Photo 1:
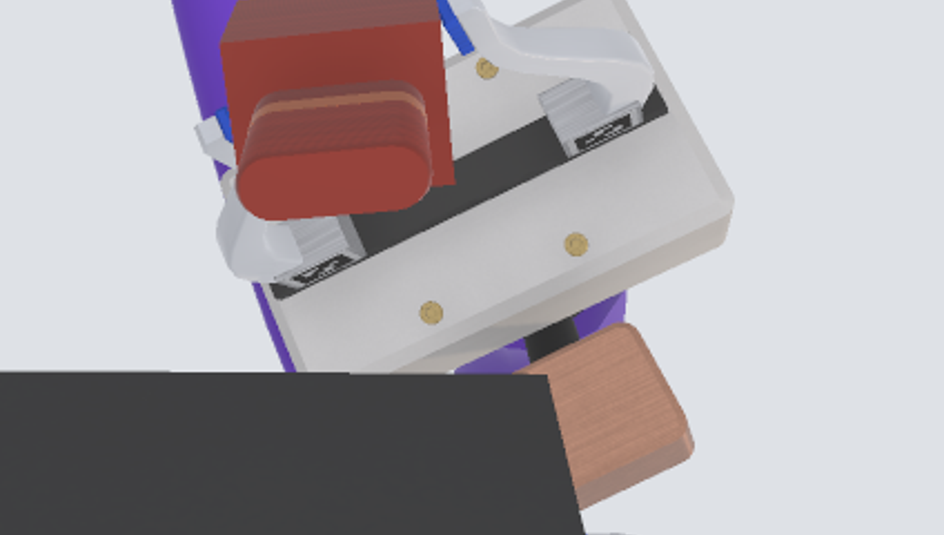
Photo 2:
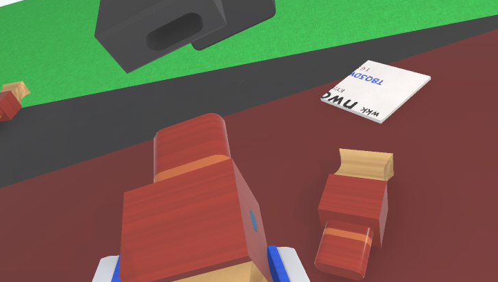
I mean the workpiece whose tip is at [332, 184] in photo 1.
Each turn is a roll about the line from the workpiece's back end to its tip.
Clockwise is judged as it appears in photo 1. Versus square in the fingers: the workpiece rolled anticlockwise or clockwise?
Clockwise

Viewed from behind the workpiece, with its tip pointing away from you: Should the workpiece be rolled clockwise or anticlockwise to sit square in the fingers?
Clockwise
